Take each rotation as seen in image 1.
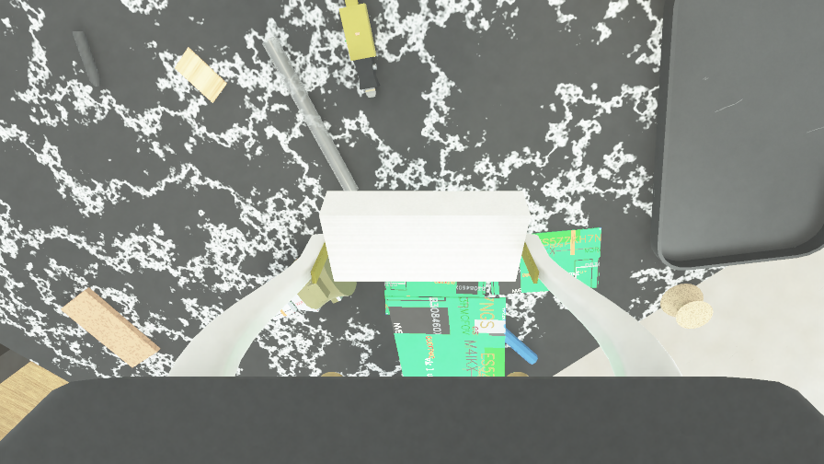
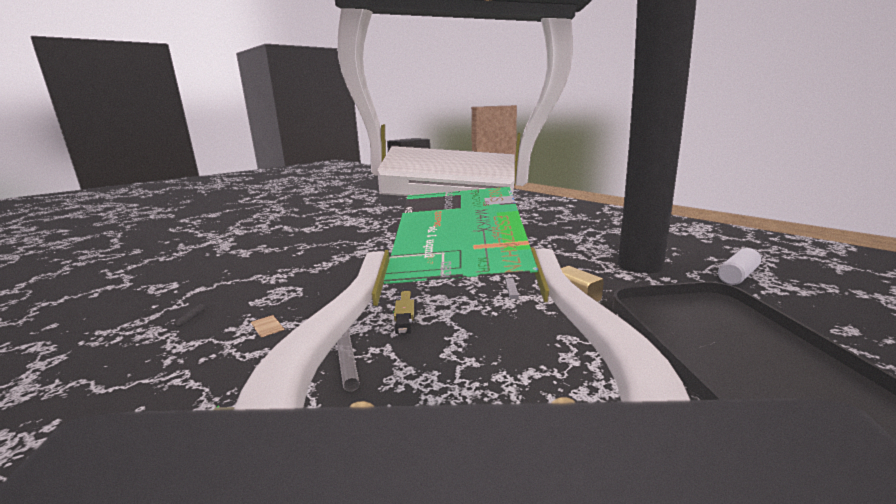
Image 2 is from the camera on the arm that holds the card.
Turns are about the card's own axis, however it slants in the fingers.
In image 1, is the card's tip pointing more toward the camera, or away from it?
Toward
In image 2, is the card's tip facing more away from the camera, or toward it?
Away
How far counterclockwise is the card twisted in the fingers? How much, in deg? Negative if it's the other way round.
-4
